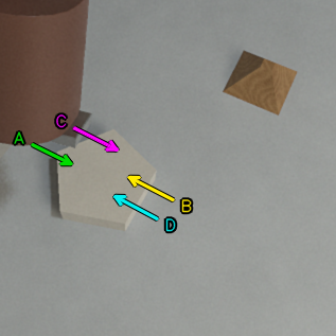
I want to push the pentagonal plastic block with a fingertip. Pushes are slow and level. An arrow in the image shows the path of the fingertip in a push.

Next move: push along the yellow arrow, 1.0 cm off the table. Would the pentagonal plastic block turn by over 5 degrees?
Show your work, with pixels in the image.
The push goes from (172, 199) to (129, 177).
In the image, it goes mostly left.
The center of mass is at (103, 180).
The push's line passes above the center of mass.
Pushing left, above the center of mass, turns it counterclockwise.
Answer: Yes
